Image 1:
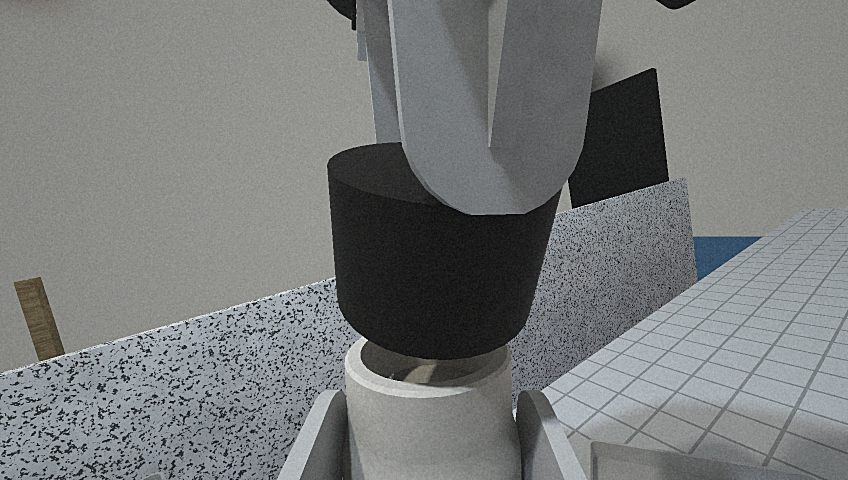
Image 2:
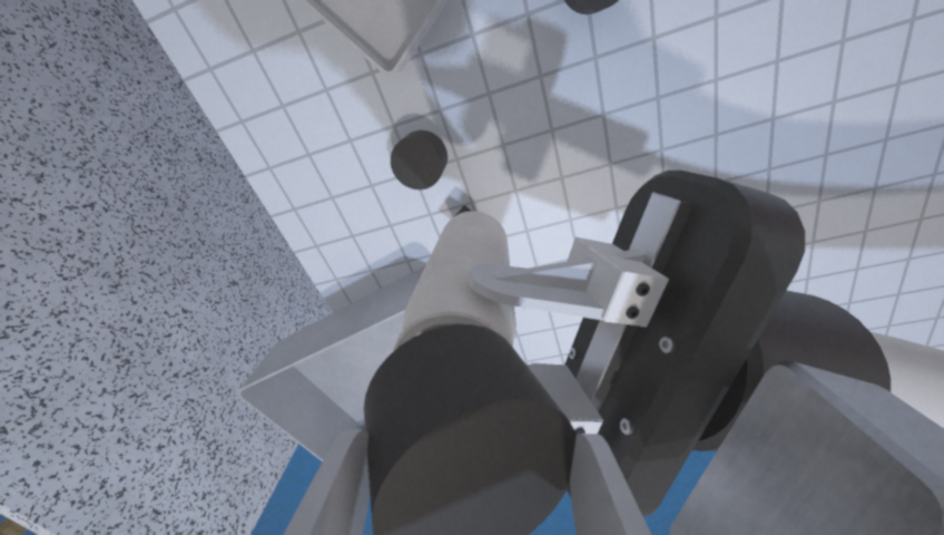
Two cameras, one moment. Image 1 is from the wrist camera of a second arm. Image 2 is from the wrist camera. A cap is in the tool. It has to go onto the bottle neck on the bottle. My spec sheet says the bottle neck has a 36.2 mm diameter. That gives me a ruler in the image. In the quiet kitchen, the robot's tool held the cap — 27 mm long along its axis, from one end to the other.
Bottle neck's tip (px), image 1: (427, 345)
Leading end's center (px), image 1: (434, 285)
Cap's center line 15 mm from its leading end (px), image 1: (439, 224)
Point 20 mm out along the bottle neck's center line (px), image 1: (424, 257)
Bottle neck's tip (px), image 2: (452, 366)
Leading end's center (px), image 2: (447, 395)
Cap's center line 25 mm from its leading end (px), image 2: (481, 480)
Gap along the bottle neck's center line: 13.5 mm
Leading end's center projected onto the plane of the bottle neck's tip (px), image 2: (453, 361)
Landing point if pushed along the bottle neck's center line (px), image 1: (436, 345)
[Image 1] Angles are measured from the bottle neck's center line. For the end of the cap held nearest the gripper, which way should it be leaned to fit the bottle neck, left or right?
left
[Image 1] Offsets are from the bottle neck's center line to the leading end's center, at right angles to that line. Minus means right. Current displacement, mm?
-1.9 mm
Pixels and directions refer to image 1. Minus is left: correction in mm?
-1.9 mm
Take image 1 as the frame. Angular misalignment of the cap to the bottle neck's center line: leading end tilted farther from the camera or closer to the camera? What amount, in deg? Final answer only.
Farther, 21 degrees
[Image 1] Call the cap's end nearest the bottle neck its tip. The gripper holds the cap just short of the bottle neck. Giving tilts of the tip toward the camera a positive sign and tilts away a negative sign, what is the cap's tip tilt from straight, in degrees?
-21°
